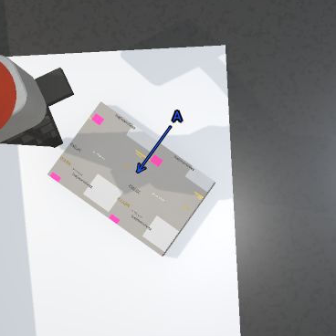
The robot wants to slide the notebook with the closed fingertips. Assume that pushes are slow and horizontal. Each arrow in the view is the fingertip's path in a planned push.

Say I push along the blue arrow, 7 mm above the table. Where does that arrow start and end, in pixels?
From [170, 126] to [137, 171]

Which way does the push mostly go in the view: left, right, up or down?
down

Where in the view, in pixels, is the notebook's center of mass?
[132, 178]

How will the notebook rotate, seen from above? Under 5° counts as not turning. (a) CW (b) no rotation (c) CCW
b
